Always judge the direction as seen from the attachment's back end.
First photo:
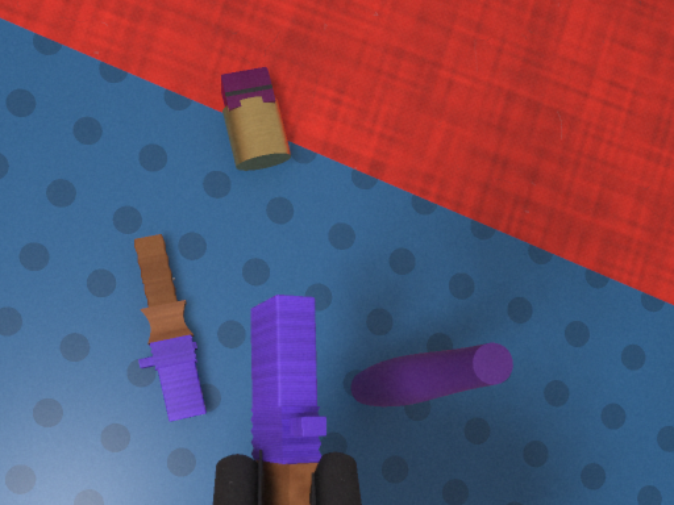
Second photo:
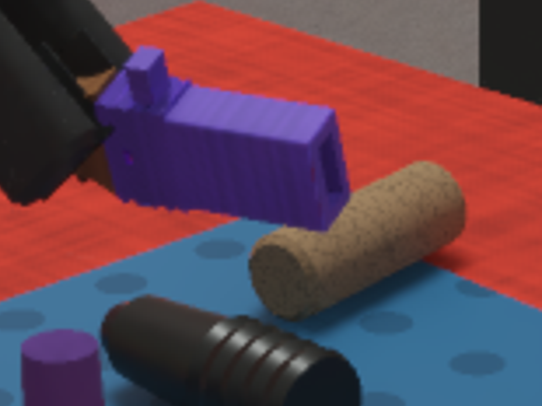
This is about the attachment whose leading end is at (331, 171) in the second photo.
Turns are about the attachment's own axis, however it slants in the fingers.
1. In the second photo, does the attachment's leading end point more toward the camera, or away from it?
Toward

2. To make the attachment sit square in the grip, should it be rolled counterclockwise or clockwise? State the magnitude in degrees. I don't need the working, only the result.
Counterclockwise, 23°
